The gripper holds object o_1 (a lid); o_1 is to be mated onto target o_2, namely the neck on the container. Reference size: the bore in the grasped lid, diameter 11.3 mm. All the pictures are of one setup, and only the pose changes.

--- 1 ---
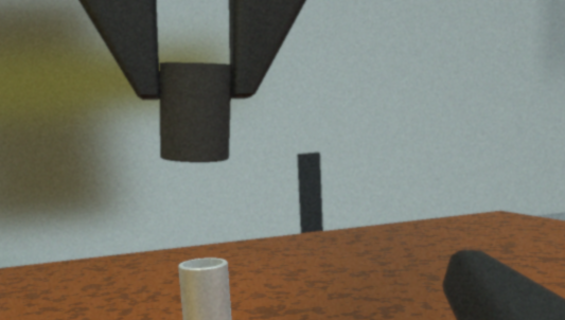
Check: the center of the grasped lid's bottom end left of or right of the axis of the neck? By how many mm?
0.0 mm

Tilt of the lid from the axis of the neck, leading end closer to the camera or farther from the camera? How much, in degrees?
farther, 5 deg
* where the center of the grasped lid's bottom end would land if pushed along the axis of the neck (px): (202, 263)

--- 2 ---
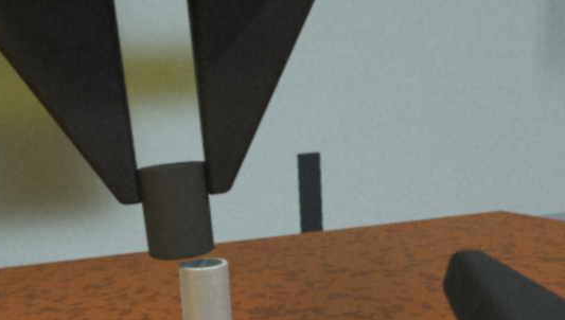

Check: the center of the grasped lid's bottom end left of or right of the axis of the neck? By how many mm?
left, 4.4 mm

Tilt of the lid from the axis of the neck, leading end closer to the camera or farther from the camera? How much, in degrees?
farther, 2 deg
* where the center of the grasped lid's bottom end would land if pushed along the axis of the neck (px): (182, 262)

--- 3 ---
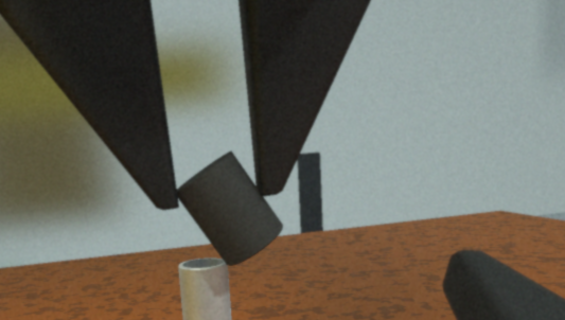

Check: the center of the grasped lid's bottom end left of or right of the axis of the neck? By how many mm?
right, 11.6 mm

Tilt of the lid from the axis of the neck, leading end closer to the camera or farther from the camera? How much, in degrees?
farther, 2 deg
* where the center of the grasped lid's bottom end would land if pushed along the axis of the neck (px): (256, 262)

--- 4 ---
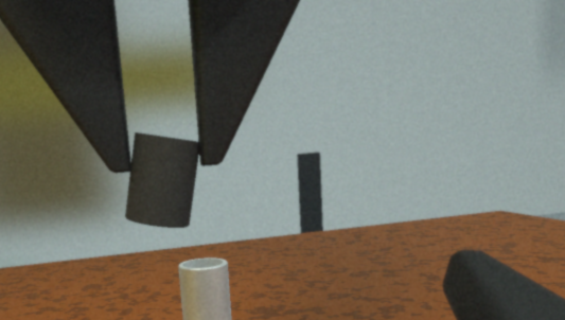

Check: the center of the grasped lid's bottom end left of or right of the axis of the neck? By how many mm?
left, 9.3 mm

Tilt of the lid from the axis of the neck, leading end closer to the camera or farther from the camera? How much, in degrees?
0 deg
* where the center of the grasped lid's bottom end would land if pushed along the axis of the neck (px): (160, 260)

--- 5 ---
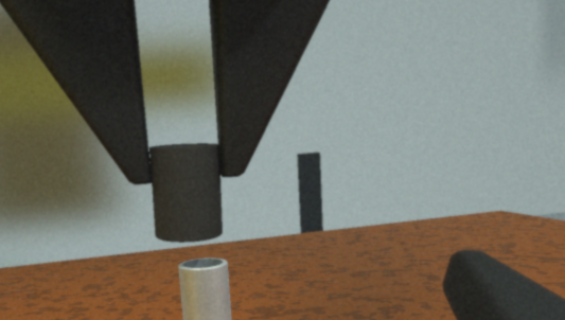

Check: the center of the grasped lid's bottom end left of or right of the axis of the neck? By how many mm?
left, 2.5 mm

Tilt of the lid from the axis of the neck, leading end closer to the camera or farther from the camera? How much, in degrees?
farther, 3 deg
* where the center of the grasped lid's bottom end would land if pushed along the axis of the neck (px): (191, 264)

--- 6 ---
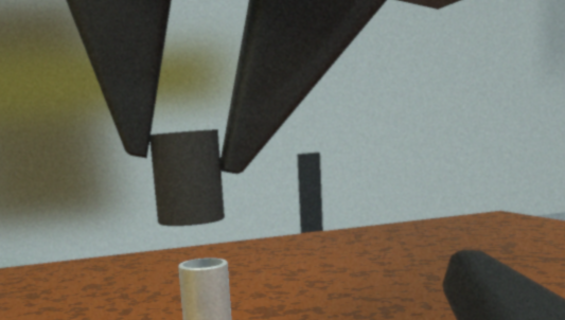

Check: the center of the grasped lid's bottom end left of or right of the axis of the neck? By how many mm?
left, 1.8 mm

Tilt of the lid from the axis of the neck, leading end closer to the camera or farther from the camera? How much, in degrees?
closer, 1 deg
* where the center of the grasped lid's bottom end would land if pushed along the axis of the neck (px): (194, 262)

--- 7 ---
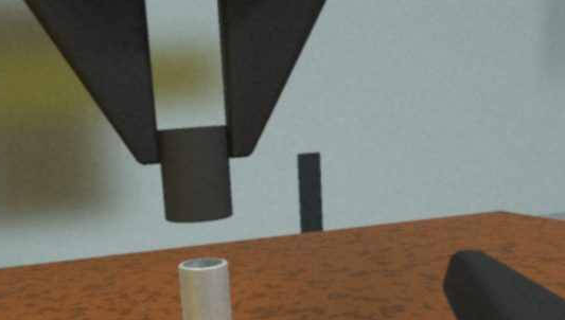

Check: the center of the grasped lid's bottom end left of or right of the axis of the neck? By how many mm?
0.0 mm

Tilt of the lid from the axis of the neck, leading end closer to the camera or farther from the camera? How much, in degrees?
0 deg
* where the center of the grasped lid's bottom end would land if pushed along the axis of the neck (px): (202, 263)

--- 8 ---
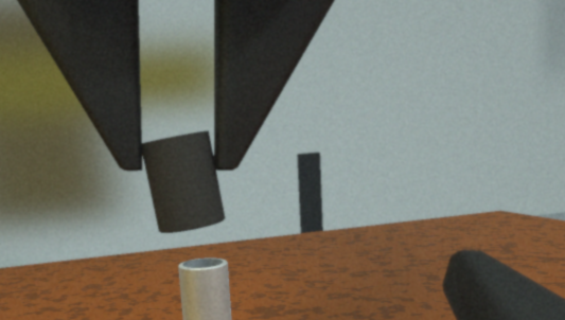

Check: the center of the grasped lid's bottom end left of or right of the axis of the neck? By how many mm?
left, 1.6 mm

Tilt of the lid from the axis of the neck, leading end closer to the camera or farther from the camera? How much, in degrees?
closer, 2 deg
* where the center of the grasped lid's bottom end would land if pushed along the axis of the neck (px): (195, 264)
